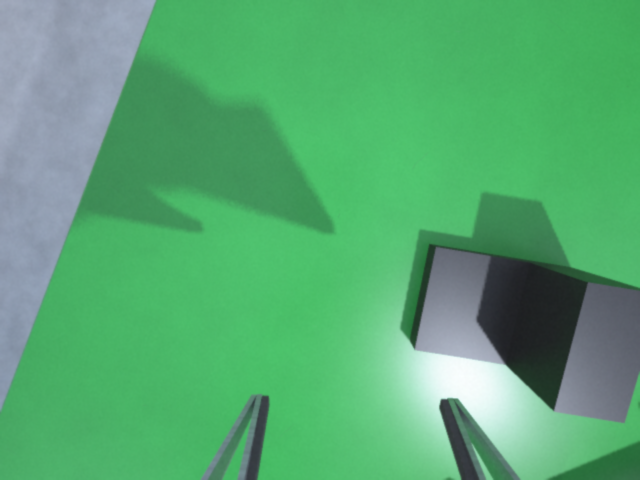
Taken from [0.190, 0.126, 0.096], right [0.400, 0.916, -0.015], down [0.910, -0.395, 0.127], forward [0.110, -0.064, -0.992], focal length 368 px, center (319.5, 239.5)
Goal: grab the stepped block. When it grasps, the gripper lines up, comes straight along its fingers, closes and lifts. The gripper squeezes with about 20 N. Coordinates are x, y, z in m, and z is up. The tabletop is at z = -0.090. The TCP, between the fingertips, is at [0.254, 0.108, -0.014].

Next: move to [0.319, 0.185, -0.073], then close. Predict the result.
The fingers miss it, and close on air.

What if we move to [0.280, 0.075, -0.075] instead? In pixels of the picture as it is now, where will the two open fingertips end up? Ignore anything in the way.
[249, 400] and [358, 402]

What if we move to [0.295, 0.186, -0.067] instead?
[477, 349] and [595, 351]

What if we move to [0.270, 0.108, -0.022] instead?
[291, 423] and [447, 426]

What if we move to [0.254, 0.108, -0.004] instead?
[264, 418] and [449, 421]

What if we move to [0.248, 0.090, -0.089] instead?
[253, 322] and [357, 324]
